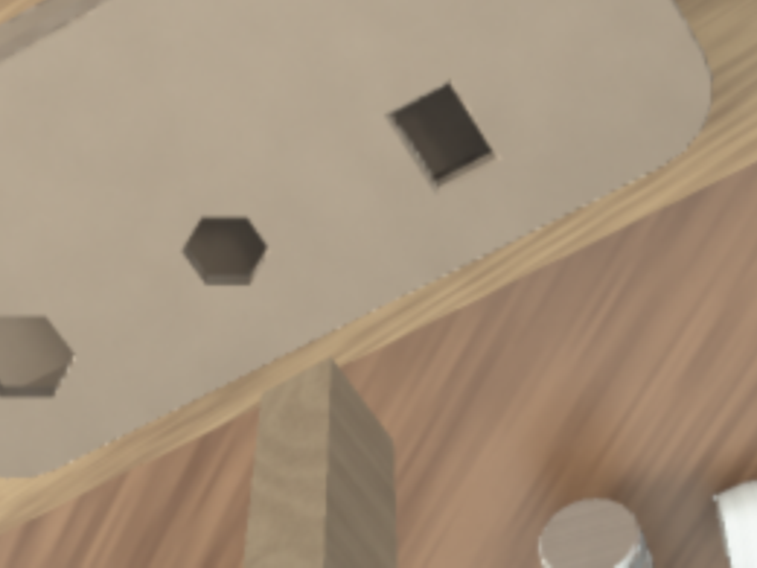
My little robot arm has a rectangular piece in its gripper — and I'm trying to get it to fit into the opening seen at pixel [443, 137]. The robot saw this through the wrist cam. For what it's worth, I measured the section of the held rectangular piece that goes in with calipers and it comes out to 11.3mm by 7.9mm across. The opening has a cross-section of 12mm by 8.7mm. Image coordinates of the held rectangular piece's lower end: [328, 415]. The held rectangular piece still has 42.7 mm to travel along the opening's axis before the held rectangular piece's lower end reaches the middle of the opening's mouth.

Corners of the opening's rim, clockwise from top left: [389, 116], [450, 84], [497, 159], [437, 190]
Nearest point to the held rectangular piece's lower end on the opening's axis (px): [469, 354]
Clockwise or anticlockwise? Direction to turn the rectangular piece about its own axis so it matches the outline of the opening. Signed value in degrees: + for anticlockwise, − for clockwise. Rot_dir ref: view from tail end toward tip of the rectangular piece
-2
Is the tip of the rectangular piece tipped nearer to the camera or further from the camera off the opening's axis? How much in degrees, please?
0°
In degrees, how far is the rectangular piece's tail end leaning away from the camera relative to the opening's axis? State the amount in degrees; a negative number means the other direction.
0
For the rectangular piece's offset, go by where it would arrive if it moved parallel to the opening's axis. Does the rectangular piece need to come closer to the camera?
Yes.
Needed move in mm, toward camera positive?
6.5 mm
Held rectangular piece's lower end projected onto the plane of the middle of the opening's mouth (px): [336, 186]
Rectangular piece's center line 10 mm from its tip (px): [325, 491]
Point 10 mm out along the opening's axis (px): [448, 178]
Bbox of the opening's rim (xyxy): [389, 84, 497, 190]
